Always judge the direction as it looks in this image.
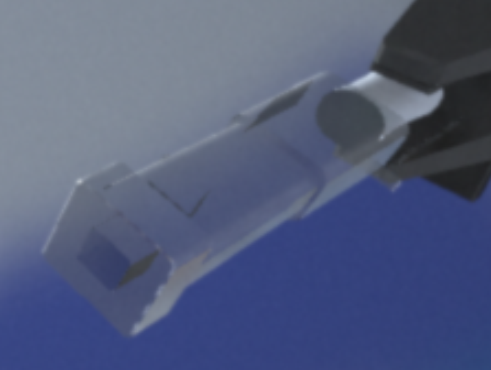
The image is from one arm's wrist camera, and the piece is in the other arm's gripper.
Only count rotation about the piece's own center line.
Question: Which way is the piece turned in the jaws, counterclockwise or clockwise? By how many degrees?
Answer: 11 deg clockwise
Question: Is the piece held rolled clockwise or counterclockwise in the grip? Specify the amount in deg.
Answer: 11 deg clockwise
